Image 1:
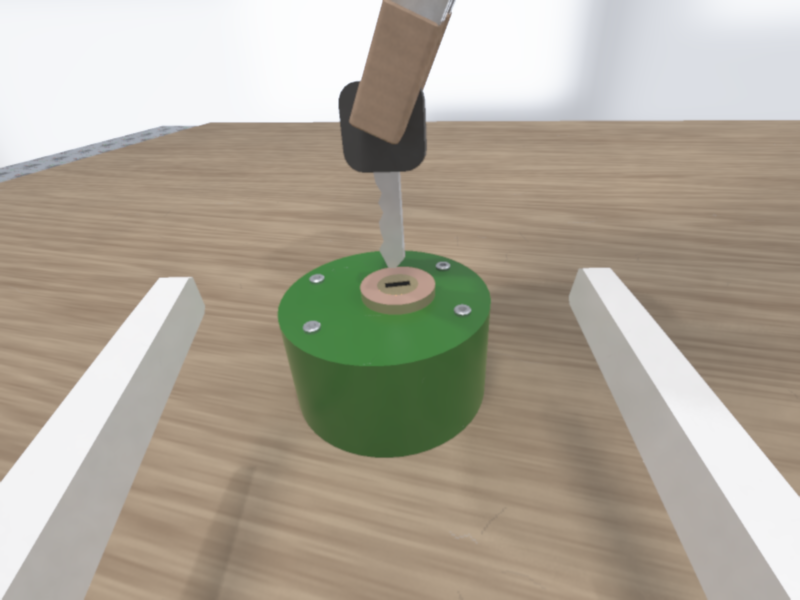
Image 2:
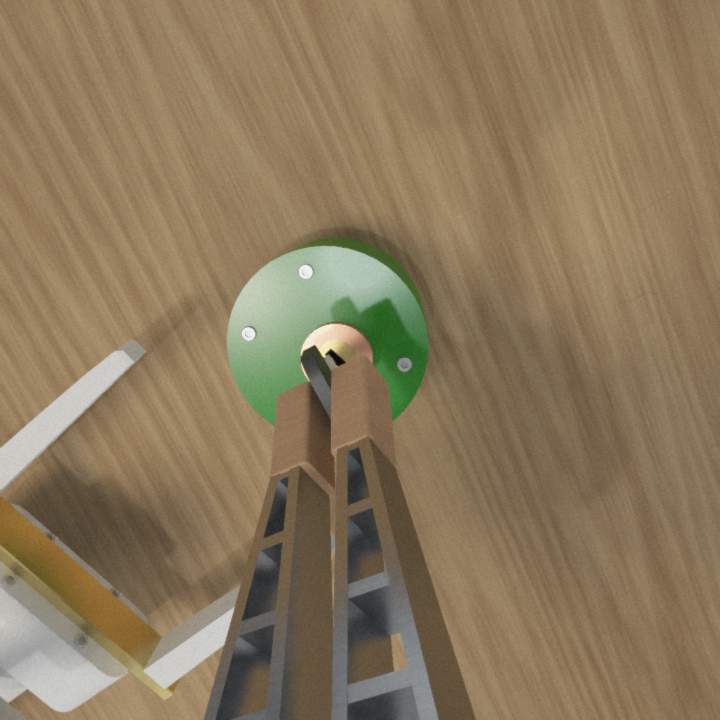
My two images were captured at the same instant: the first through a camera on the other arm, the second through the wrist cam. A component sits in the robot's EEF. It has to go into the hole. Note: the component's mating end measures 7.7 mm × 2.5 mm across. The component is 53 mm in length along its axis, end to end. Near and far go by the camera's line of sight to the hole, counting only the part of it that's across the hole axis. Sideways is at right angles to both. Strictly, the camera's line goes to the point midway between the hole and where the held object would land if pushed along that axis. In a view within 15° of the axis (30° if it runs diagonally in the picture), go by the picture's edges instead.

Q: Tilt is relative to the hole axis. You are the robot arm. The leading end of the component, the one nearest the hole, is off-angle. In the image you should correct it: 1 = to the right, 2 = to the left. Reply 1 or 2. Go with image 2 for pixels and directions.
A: 1

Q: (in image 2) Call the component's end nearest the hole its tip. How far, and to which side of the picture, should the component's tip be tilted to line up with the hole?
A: 3.2° to the right

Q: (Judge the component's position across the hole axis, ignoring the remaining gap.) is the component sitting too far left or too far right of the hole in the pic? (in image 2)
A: too far left

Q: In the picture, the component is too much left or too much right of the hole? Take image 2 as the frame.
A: Too much left

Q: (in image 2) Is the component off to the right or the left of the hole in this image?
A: The left

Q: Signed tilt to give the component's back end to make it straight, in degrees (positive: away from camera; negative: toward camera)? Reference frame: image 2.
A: +7.0°

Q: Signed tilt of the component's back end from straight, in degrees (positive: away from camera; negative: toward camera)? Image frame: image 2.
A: -7.0°

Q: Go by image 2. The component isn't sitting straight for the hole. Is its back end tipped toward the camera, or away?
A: Toward

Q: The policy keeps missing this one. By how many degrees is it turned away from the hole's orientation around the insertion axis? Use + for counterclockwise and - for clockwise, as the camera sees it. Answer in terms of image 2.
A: -18.6°

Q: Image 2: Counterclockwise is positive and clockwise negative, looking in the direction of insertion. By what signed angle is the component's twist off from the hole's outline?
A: -18.6°

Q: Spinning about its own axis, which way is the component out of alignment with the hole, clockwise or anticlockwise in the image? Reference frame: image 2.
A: It's out clockwise.
